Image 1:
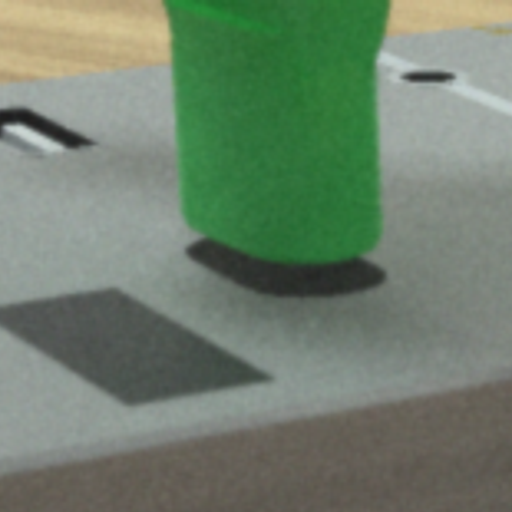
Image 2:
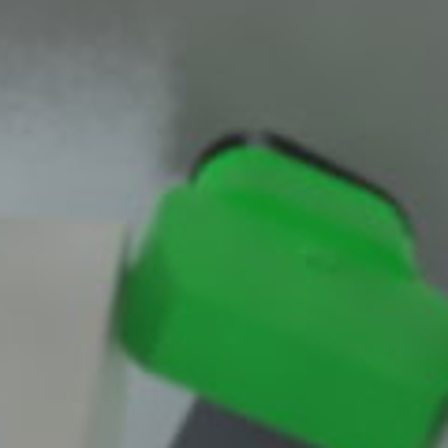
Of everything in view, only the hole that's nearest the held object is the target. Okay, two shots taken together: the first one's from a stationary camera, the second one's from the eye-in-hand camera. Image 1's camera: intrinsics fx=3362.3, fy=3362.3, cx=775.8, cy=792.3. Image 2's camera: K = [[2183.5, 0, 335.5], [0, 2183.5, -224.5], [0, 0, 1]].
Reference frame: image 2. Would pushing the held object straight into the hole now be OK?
Not yet. Twist the held object 5° clockwise, as seen from its rear end. Then push it straight in.
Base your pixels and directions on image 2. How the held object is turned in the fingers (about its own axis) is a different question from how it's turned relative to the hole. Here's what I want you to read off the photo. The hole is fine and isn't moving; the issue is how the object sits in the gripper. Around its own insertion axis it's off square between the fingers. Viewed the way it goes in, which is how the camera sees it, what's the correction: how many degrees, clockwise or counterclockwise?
22 degrees counterclockwise
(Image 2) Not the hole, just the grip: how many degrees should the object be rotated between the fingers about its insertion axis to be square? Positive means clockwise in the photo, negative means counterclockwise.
-22°
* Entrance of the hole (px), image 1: [285, 263]
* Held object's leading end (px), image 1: [281, 232]
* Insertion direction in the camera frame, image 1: [-0.02, 0.91, 0.42]
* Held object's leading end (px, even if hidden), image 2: [298, 231]
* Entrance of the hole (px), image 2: [299, 221]
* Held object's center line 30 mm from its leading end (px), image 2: [293, 365]
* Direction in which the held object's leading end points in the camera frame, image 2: [-0.01, -0.01, 1.00]
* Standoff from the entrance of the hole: 1.9 mm
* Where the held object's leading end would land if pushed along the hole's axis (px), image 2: [298, 224]
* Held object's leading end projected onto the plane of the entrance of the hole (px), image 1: [282, 263]
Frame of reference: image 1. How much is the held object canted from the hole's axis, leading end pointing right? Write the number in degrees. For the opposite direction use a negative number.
0
